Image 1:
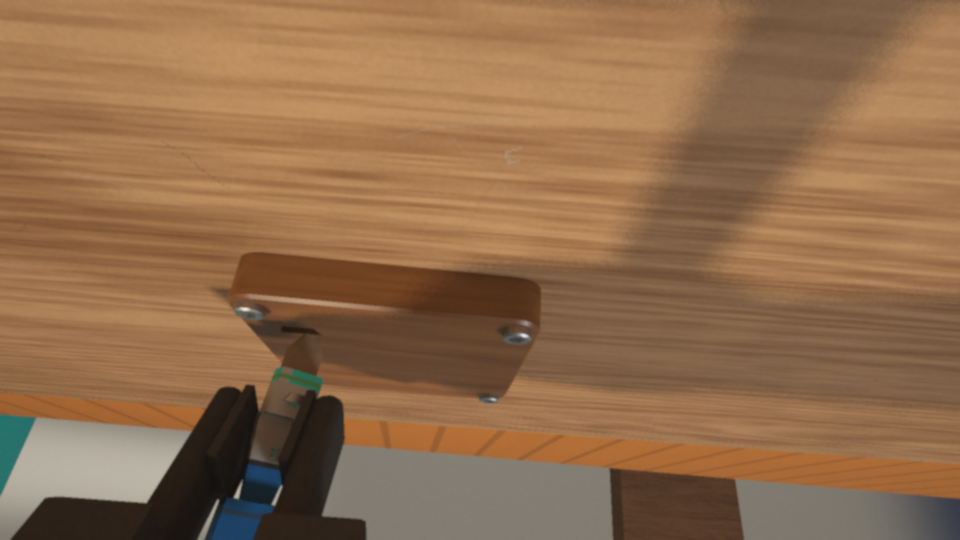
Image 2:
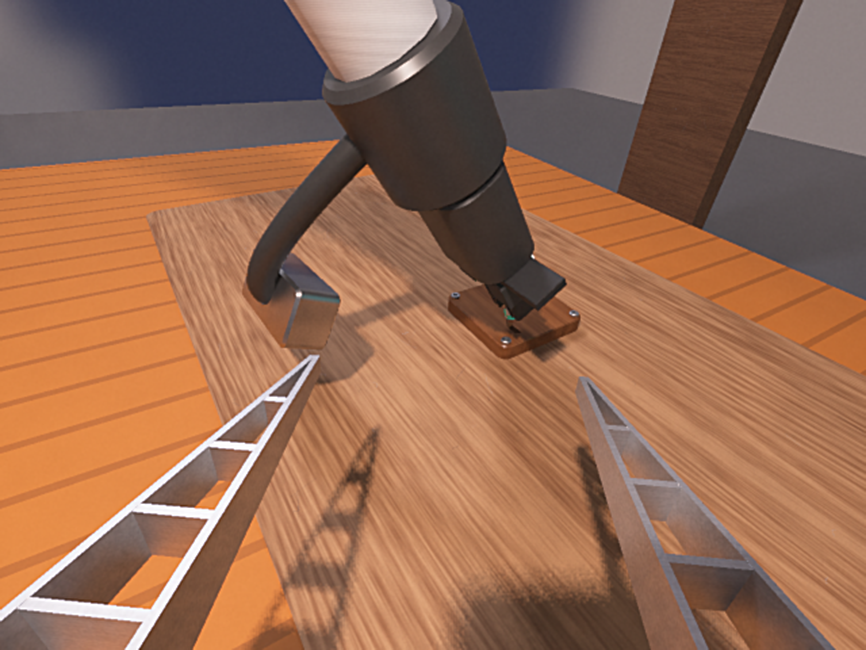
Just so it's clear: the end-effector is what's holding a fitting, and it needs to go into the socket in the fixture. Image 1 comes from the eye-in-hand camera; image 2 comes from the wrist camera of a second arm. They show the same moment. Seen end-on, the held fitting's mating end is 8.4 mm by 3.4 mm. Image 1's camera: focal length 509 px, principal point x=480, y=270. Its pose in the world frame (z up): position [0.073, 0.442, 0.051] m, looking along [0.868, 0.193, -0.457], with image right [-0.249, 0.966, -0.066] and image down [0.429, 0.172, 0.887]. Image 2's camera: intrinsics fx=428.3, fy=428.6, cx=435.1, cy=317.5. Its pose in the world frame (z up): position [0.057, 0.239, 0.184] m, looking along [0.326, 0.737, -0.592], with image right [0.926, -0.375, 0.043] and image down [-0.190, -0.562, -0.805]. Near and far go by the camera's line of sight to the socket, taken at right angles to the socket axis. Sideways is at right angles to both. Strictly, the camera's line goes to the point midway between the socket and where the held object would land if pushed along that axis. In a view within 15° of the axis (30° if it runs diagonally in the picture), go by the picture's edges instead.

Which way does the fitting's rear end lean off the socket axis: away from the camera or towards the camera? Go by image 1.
away

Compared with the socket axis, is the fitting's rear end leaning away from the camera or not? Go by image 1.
yes

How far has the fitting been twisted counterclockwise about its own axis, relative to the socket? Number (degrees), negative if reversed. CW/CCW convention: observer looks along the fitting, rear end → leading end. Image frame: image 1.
-30

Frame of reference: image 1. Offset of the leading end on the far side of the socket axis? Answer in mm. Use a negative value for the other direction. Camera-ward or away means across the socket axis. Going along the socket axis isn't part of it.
-3.4

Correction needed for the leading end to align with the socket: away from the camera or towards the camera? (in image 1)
away

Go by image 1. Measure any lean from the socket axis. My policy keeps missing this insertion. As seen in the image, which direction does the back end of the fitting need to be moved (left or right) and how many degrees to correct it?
Right, 6 degrees
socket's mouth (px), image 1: x=299, y=330
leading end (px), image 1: x=312, y=336
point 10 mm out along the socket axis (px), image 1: x=289, y=371
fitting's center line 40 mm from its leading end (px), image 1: x=247, y=523
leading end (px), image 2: x=507, y=324
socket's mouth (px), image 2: x=514, y=329
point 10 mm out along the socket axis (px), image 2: x=516, y=317
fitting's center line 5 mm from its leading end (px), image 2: x=509, y=319
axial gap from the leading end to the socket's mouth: 2.0 mm
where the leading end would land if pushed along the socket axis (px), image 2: x=507, y=327
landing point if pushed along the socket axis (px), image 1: x=314, y=328

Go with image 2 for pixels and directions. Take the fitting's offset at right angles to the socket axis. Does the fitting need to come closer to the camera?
Yes.

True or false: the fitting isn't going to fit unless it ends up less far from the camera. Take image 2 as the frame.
True
